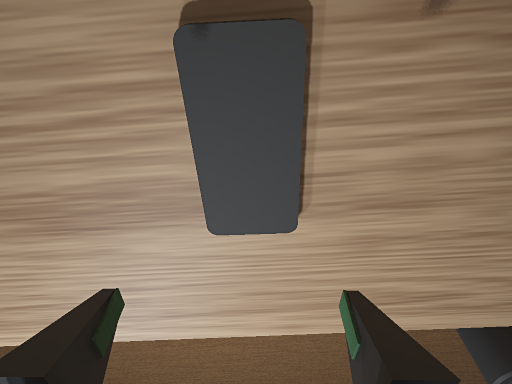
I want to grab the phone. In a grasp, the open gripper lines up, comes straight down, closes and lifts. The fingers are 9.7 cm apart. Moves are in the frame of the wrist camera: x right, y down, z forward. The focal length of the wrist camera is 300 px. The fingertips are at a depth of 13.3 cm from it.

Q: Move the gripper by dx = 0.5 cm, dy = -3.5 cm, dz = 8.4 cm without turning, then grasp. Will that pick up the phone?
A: Yes

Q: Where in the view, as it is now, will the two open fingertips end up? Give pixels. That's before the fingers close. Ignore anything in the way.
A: (180, 208) and (314, 209)

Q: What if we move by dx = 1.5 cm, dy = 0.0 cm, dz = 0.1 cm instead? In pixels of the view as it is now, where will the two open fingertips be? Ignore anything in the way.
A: (156, 295) and (373, 297)

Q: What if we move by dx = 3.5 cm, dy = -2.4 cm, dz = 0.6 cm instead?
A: (203, 240) and (412, 242)

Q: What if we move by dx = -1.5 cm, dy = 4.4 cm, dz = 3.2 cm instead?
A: (121, 355) and (297, 357)

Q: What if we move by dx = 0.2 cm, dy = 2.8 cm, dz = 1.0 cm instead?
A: (135, 346) and (338, 348)
